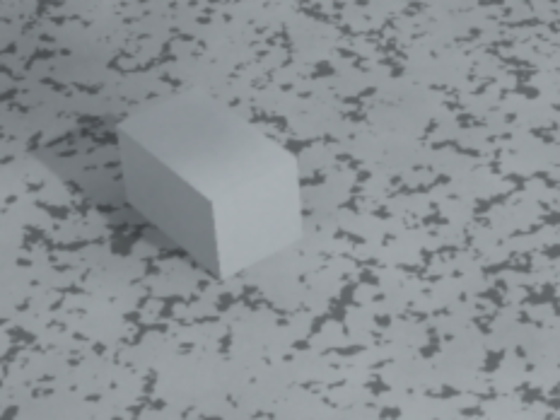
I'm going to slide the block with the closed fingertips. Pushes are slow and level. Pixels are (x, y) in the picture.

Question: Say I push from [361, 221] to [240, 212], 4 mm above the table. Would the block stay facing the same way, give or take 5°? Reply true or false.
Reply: false
